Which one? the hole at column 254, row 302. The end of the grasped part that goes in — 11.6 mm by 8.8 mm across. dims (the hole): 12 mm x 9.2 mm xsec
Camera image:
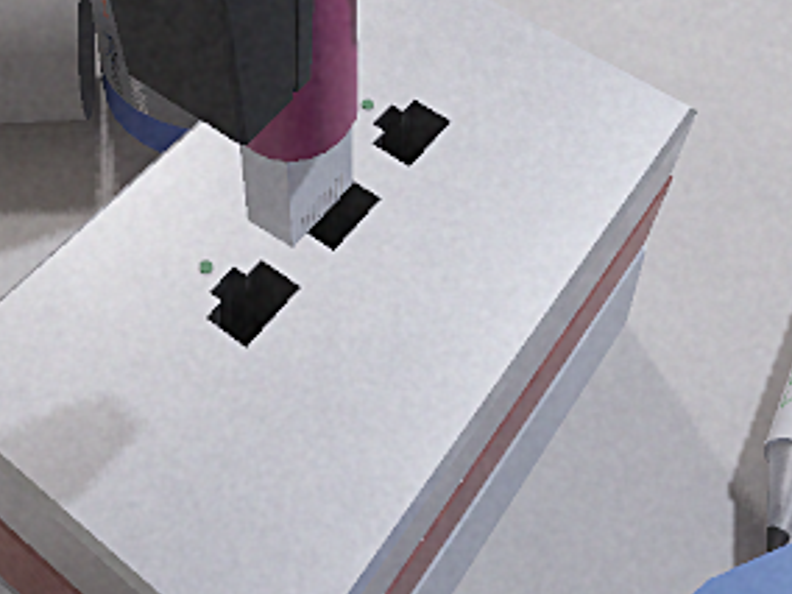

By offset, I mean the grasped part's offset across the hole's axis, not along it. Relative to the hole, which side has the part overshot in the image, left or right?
Right
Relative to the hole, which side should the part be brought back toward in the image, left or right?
Left
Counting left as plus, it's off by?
-5 mm
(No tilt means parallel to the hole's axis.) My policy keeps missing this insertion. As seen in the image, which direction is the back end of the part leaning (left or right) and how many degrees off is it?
Left, 6 degrees
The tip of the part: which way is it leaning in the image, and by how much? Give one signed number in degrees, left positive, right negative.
-6°
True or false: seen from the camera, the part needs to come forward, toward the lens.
False
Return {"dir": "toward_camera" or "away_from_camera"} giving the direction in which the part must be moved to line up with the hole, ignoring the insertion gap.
{"dir": "away_from_camera"}
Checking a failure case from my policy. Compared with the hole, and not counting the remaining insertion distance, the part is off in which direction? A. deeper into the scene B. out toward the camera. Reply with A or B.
B
